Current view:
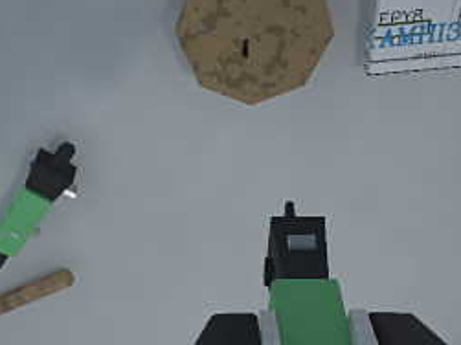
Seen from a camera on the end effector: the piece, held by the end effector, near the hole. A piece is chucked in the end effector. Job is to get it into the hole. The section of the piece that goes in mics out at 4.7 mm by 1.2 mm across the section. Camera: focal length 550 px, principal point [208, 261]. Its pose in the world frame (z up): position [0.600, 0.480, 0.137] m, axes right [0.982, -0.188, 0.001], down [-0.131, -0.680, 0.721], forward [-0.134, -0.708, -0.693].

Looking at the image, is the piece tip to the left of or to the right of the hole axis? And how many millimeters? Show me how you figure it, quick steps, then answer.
Leading end at [287, 207], hole at [245, 48]
Gap along the axis ≈ 60.4 mm
Pushed straight in, it lands at [261, 41]
Its miss has a component of 16.5 px right
Scale that way ≈ 4.23 px/mm
Offset = 16.5 / 4.23 = 3.9 mm
Final answer: Right, 3.9 mm
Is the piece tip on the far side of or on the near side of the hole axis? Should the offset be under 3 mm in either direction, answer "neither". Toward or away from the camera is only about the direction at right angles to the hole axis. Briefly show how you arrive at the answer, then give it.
Leading end at [287, 207], hole at [245, 48]
Gap along the axis ≈ 60.4 mm
Pushed straight in, it lands at [261, 41]
Its miss has a component of 3.4 px to the near side
Scale that way ≈ 4.05 px/mm
Offset = 3.4 / 4.05 = 0.8 mm
Final answer: neither
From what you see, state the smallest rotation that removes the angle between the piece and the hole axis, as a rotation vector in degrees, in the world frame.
[0, 0, 0]
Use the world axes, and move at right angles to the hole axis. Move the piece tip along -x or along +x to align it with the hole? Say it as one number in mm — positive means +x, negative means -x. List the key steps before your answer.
Move right ≈ -3.9 mm, along [1.00, 0.00, 0.00]
Move to the far side ≈ 0.9 mm, along [0.00, -1.00, 0.00]
x: -3.9 × 1.0 + 0.9 × 0.0 = -3.9 mm
Final answer: -3.9
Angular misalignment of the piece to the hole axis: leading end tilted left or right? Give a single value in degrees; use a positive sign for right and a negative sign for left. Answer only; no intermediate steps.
0
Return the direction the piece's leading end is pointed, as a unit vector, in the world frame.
[0.00, 0.00, -1.00]
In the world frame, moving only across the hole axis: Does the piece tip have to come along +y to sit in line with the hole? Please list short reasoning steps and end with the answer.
Move right ≈ -3.9 mm, along [1.00, 0.00, 0.00]
Move to the far side ≈ 0.9 mm, along [0.00, -1.00, 0.00]
y: -3.9 × 0.0 + 0.9 × -1.0 = -0.9 mm
Final answer: No
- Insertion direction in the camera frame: [0.00, -0.72, 0.69]
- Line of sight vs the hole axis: 25°
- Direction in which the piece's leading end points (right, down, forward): [0.00, -0.72, 0.69]
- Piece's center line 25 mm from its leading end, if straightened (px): [306, 333]
